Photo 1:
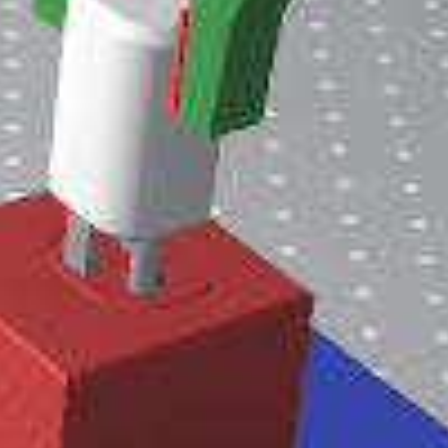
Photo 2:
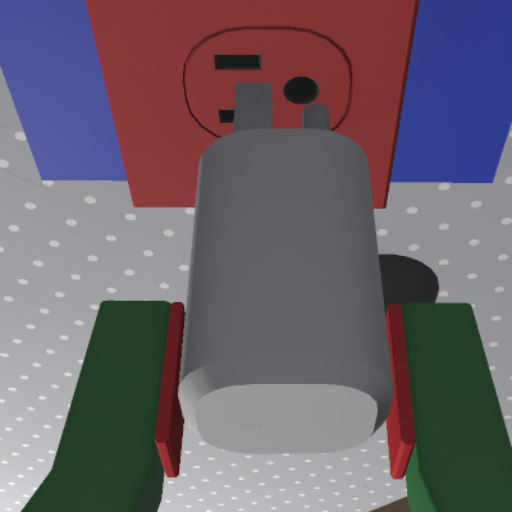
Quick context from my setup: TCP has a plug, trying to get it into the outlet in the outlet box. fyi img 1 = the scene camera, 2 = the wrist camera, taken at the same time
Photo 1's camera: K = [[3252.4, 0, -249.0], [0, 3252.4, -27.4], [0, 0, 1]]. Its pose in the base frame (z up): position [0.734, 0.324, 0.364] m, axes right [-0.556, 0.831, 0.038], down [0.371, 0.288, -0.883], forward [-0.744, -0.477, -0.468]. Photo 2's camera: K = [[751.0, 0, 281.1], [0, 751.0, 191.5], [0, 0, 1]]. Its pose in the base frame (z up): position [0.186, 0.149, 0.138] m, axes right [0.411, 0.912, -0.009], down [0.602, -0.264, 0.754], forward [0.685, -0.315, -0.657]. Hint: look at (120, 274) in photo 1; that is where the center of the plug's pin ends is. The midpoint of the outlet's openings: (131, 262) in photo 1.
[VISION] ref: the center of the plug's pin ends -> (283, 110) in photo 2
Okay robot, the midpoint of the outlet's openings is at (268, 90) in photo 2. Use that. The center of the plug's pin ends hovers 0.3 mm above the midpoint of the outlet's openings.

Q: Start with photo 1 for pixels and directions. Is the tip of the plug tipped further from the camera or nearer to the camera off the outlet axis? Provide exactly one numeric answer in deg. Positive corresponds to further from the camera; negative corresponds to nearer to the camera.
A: +0.6

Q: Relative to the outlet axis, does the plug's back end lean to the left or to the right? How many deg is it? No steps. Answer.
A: Right, 0.5°

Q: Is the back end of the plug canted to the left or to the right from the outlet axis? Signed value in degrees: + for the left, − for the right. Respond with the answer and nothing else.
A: -0.5

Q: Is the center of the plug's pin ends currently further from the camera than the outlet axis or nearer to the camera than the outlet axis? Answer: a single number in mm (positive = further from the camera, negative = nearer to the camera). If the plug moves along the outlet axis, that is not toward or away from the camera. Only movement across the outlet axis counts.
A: -5.0

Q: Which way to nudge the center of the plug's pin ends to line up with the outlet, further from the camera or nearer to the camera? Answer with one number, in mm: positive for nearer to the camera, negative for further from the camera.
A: -5.0
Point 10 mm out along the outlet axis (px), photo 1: (136, 216)
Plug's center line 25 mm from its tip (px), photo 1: (134, 159)
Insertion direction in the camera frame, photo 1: [-0.04, 0.88, 0.47]
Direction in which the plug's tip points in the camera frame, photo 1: [-0.04, 0.88, 0.48]
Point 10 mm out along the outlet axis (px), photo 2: (267, 129)
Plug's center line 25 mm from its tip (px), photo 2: (284, 217)
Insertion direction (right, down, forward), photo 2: [0.01, -0.75, 0.66]
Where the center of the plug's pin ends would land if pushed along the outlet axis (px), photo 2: (283, 109)
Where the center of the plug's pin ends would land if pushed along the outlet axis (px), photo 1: (120, 275)
